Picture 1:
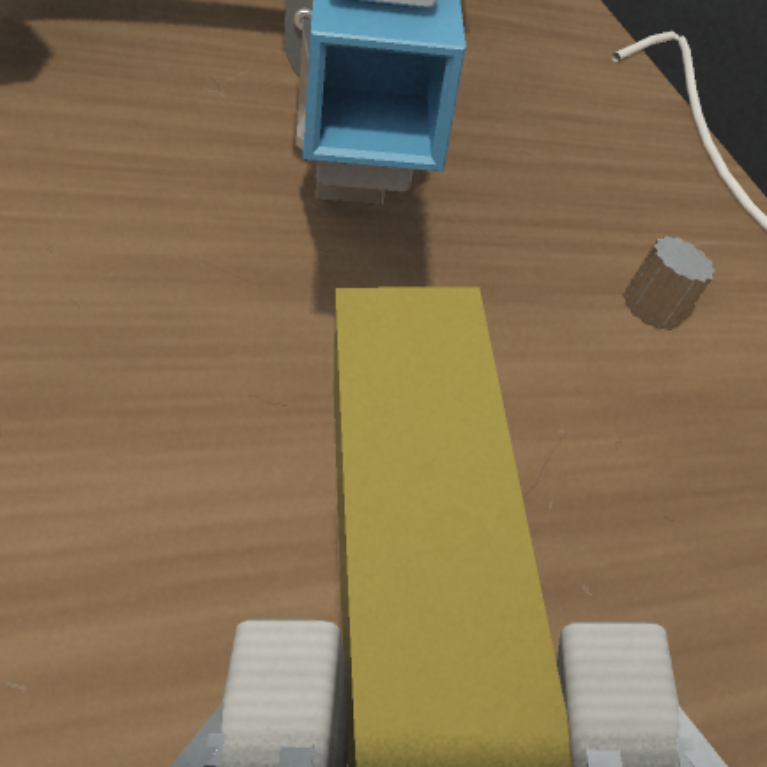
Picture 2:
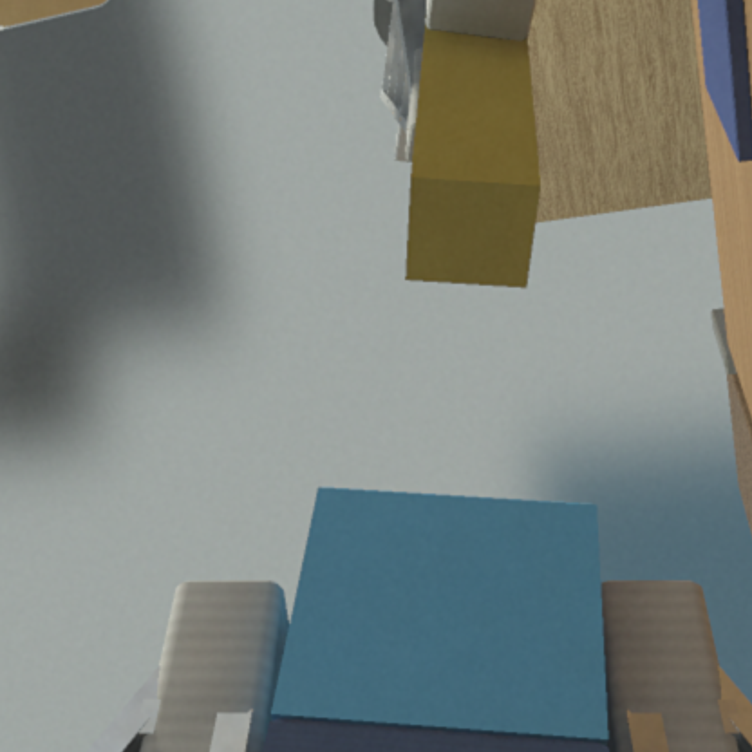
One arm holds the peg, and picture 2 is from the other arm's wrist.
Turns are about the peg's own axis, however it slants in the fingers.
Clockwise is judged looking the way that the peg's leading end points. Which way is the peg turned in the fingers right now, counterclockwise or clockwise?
Clockwise

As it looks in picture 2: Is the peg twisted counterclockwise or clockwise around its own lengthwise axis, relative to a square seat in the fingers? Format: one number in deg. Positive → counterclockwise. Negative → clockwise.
5
